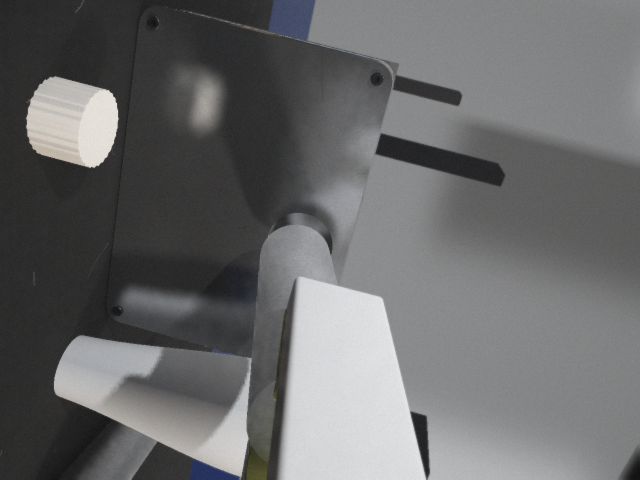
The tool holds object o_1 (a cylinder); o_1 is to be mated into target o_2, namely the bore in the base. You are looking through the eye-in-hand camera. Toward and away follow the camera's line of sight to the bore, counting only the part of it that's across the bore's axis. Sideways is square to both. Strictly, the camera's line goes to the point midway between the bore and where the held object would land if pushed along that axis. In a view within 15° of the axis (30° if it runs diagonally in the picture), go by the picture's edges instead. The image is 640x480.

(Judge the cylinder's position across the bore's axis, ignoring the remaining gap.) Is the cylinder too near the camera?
Yes

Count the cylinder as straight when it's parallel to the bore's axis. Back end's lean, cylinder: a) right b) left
a
